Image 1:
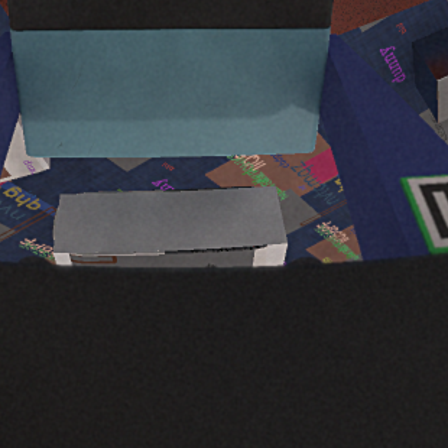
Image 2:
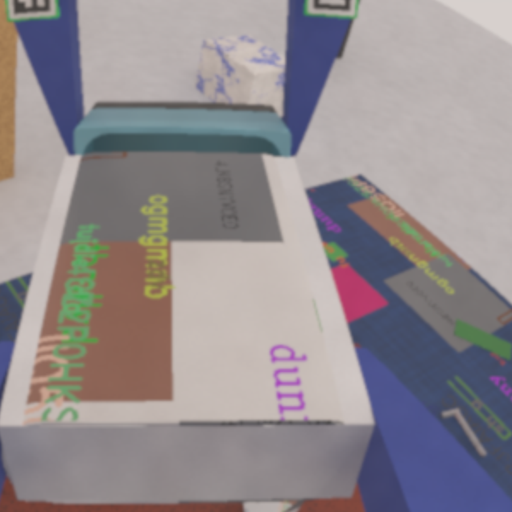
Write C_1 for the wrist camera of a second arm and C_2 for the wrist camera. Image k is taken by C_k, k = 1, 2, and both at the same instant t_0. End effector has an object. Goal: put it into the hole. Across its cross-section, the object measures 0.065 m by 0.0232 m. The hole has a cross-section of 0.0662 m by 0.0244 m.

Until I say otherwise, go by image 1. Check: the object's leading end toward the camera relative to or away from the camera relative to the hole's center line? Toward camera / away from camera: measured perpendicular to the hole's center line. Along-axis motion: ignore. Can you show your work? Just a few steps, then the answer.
Image 1: tip at (167, 220), hole at (169, 126)
Image 2: tip at (177, 187), hole at (181, 169)
Let g be the gap along the axis, d the offset away from image 1's camera, and s the offset to the right in image 1
s ≈ -0.8 mm
In image 1 it looks 26.6 mm out along the axis: 0.85 g - 0.52 d = 26.6
In image 2 it looks 5.4 mm out along the axis: 0.27 g + 0.96 d - 0.05 s = 5.4
Solving: g = 29.6 mm, d = -2.7 mm
Final answer: Toward
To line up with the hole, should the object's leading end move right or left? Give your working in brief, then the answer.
Tip at (167, 220), hole at (169, 126)
Gap along the axis ≈ 29.6 mm
Pushed straight in, it lands at (166, 131)
Its miss has a component of 3.2 px left
Scale that way ≈ 3.91 px/mm
Offset = 3.2 / 3.91 = 0.8 mm
Final answer: Right
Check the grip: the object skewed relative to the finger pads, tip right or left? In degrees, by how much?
Left, 2 degrees
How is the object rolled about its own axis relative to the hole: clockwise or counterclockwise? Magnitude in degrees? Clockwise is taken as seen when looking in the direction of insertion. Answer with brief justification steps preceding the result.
Across its tip, its midline runs from (53, 222) to (281, 213)
Matched to the hole, that would run from (53, 222) to (281, 213)
So it's rolled about 0°
Final answer: 0 degrees
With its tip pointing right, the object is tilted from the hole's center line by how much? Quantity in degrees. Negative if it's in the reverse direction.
-1
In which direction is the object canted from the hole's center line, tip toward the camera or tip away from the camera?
Toward
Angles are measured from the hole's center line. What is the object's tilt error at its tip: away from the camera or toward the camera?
The tip is off by 12° toward the camera.
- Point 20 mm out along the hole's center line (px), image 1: (170, 187)
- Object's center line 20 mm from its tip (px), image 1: (169, 259)
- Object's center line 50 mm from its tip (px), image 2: (179, 292)
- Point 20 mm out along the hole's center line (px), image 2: (180, 186)
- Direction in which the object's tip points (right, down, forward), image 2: [-0.05, -0.71, 0.71]
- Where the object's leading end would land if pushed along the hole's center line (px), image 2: (179, 161)
